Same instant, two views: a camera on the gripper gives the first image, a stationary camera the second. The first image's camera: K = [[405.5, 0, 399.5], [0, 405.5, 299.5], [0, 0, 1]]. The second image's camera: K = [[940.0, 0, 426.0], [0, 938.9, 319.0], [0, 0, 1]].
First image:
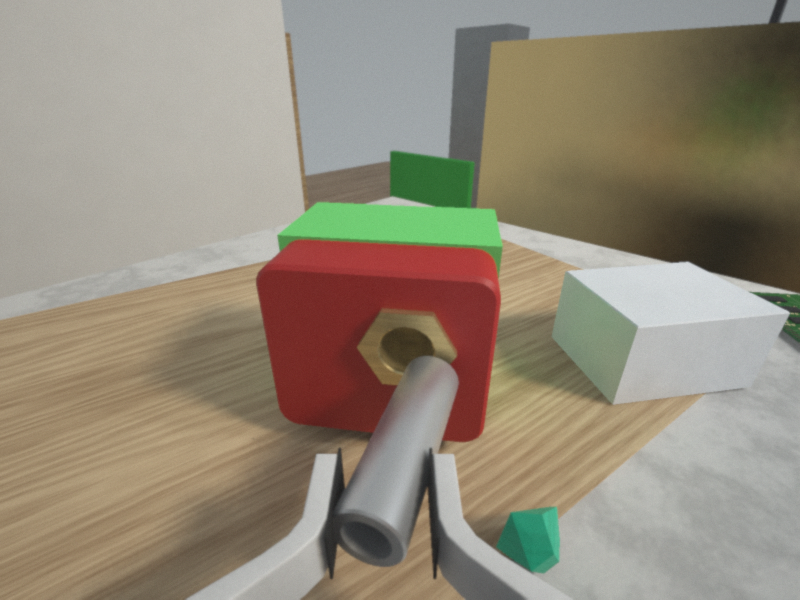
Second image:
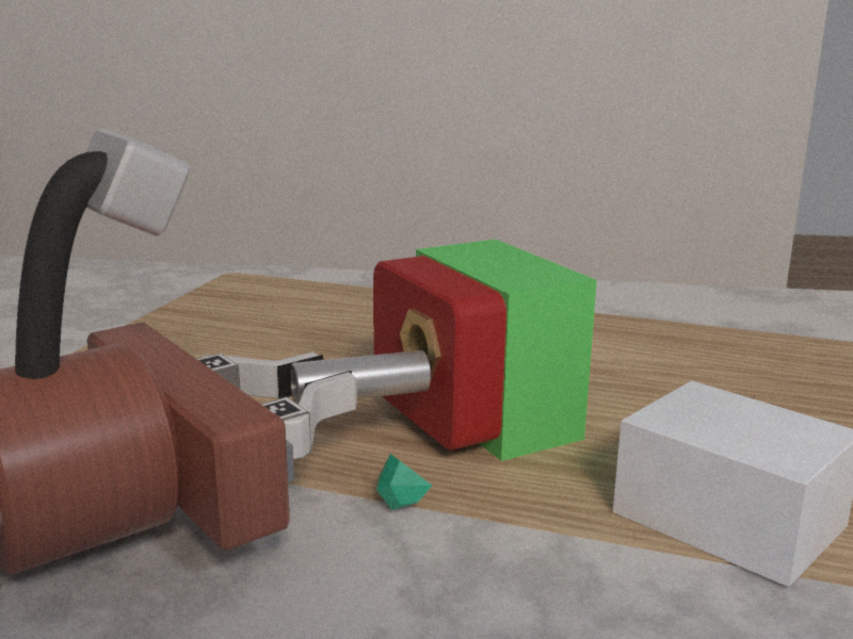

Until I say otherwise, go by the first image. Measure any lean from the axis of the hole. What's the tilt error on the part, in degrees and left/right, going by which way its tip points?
10° right

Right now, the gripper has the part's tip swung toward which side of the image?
Right

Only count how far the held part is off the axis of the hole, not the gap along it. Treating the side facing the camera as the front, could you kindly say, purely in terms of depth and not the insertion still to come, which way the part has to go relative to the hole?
Toward the front

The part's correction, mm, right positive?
-9.7 mm

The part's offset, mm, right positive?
9.7 mm
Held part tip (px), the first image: [431, 378]
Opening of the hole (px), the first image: [406, 352]
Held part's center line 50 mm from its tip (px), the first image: [377, 511]
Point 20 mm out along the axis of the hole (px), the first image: [396, 392]
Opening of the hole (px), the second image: [417, 345]
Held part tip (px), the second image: [423, 370]
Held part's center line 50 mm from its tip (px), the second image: [310, 382]
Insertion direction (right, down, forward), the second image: [0.87, -0.15, 0.47]
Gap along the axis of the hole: 1.7 mm
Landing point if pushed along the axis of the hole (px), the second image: [426, 370]
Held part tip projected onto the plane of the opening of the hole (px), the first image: [431, 375]
